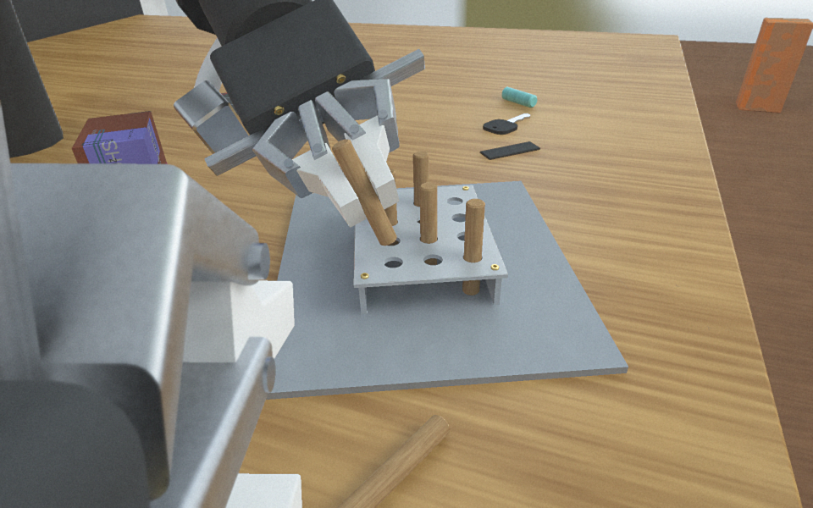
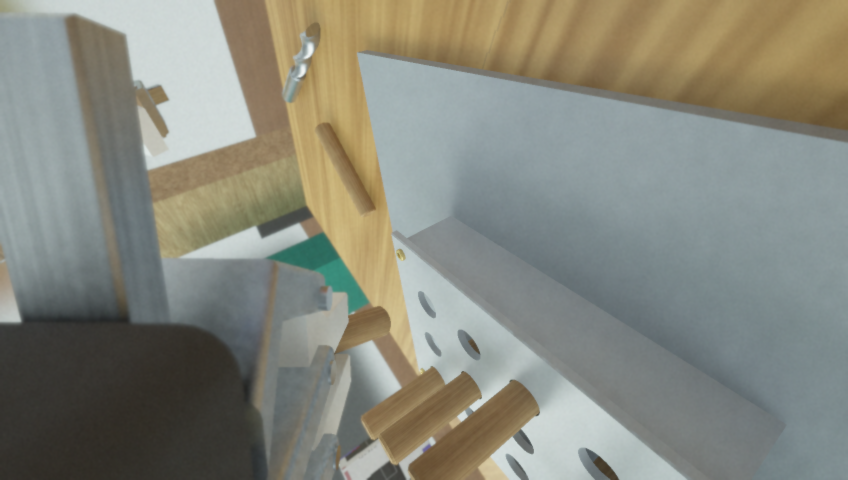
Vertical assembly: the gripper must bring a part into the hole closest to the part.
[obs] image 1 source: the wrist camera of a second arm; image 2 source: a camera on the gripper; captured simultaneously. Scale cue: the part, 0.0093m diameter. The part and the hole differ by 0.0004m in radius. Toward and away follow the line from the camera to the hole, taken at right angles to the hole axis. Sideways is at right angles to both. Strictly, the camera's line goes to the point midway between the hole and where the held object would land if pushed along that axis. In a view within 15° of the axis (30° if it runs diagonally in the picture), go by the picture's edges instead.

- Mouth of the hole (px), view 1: (393, 262)
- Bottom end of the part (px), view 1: (388, 241)
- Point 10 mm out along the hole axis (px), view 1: (392, 246)
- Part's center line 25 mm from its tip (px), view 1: (367, 198)
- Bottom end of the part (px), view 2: (383, 319)
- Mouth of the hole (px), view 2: (426, 304)
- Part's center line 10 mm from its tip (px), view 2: (355, 329)
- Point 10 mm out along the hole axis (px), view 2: (401, 320)
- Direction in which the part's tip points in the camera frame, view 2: [0.76, -0.14, 0.64]
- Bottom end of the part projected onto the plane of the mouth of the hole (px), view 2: (421, 297)
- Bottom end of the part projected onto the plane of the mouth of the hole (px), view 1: (390, 265)

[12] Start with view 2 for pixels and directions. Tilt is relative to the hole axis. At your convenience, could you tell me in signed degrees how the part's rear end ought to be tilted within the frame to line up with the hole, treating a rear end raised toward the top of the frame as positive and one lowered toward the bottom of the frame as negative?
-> -10°

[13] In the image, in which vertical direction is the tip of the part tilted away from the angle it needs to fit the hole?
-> Down

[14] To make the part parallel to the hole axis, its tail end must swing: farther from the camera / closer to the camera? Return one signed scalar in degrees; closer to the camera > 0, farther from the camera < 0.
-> -19

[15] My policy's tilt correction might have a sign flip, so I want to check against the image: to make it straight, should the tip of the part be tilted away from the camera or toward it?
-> The tip should be tilted toward the camera.

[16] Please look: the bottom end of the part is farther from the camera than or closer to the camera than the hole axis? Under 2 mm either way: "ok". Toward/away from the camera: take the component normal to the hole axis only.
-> ok

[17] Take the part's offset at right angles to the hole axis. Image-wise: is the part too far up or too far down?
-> Too far up

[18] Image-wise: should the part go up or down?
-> Down
